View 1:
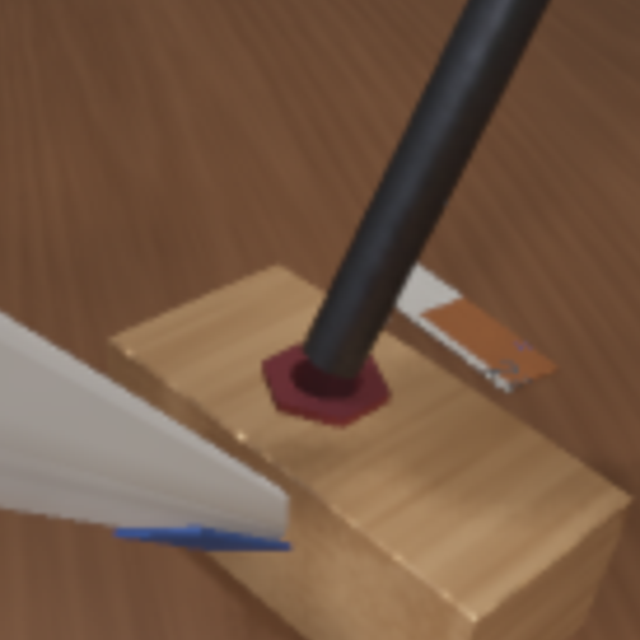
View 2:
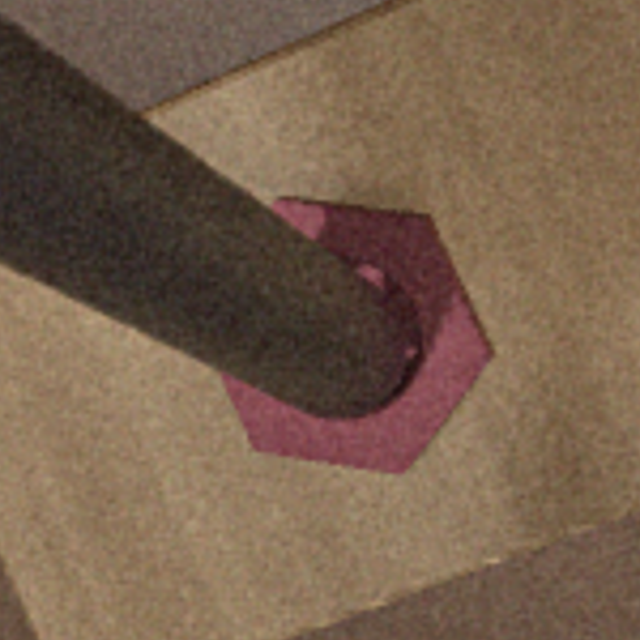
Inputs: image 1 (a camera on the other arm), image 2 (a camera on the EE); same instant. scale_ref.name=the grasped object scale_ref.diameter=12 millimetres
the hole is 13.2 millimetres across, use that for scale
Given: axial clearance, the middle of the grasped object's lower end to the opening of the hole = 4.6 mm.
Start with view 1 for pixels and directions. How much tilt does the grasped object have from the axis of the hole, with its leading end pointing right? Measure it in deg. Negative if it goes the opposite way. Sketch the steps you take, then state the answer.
Leading end at (331, 358)
50 mm back along its center line: (451, 117)
If it were straight, that would be at (364, 107)
The difference has a component of 89.3 px right
At about 6.24 px/mm, that's 89.3 / 6.24 = 14.3 mm
Its tail end leans asin(14.3 / 50) = 17° that way, so its leading end points left
Final answer: -17
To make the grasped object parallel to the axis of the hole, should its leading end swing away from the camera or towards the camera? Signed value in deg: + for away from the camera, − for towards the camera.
9
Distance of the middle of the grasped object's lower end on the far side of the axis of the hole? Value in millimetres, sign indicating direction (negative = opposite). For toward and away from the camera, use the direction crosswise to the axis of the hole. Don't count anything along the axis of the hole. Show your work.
View 1: leading end at (331, 358), hole at (326, 376)
View 2: leading end at (335, 346), hole at (338, 337)
Let g be the gap along the axis, d the offset away from view 1's camera, and s the offset to the right in view 1
s ≈ 0.5 mm
In view 1 it looks 3.4 mm out along the axis: 0.8 g + 0.6 d = 3.4
In view 2 it looks 0.3 mm across the axis (down is positive): -0.95 d - 0.32 s = 0.3
Solving: g = 4.6 mm, d = -0.5 mm
Final answer: -0.5
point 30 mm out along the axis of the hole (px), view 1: (344, 237)
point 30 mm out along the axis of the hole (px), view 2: (255, 419)
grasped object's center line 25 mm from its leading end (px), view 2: (262, 302)
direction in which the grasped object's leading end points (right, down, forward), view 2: [0.38, 0.24, 0.89]
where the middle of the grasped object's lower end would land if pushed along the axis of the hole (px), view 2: (346, 334)
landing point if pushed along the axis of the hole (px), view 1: (328, 378)
